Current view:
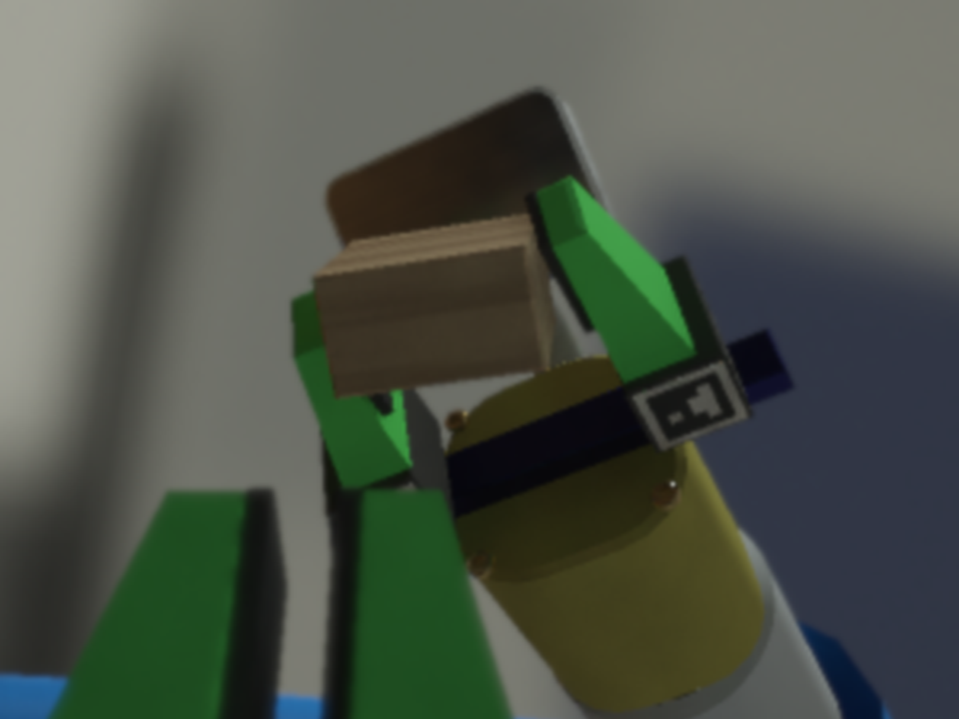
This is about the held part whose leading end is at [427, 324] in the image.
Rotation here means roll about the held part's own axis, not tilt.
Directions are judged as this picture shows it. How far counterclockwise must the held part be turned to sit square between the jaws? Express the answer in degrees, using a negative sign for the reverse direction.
15
